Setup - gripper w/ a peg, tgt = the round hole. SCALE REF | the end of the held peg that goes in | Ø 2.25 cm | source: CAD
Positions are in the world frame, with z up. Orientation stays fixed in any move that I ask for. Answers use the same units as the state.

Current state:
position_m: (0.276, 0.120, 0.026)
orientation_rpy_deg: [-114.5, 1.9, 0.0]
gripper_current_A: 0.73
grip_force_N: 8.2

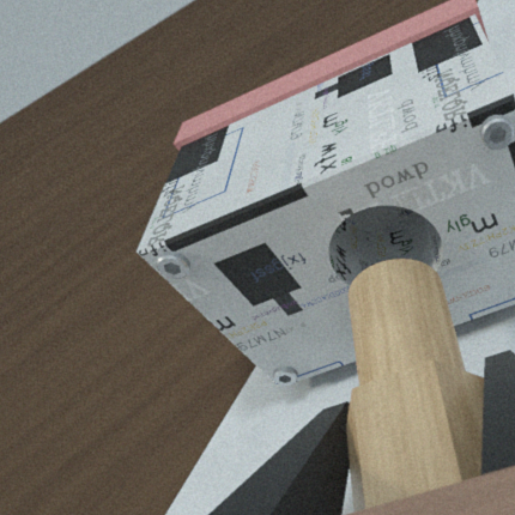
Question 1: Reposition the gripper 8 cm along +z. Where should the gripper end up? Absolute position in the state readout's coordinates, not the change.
(0.276, 0.120, 0.106)
